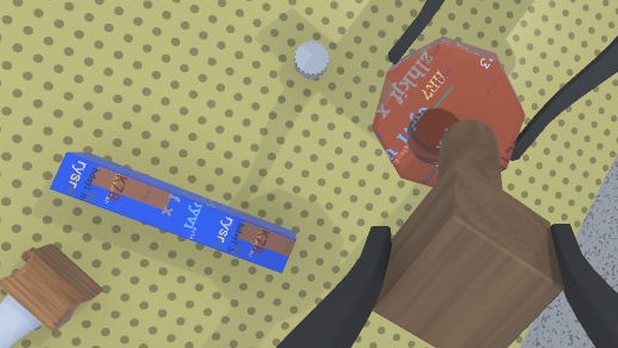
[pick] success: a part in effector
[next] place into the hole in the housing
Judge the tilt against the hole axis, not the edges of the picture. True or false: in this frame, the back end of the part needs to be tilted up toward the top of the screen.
True
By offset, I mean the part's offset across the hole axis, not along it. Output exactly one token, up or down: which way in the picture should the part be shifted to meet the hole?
up
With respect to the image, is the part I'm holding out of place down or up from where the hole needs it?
down
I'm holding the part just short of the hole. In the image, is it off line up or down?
down
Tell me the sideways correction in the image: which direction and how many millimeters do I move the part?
Left, 11.0 mm
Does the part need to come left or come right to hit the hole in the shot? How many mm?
Left, 11.0 mm
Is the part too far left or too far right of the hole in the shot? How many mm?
Right, 11.0 mm
